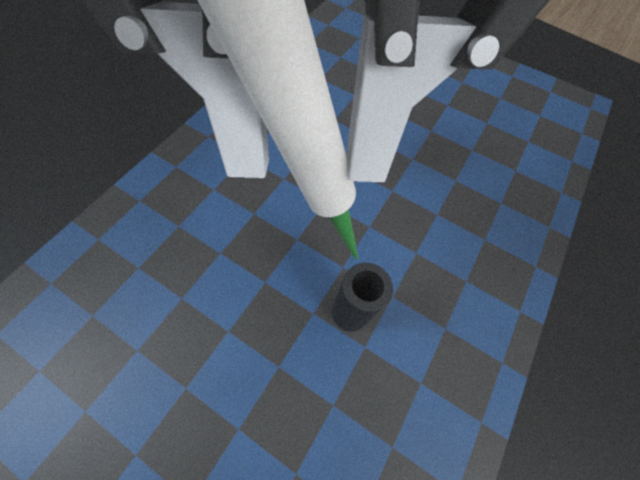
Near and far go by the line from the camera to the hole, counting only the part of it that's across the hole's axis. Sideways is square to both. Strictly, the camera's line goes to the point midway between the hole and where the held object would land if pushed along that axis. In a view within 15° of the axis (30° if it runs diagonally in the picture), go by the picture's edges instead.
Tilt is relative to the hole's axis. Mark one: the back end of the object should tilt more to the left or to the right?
right
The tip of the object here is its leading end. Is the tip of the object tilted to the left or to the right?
The tip is tilted to the right.
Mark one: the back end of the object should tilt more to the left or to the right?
right
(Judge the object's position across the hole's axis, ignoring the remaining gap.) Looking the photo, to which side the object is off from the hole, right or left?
Left
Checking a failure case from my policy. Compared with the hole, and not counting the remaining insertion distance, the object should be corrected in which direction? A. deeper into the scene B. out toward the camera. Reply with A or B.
B
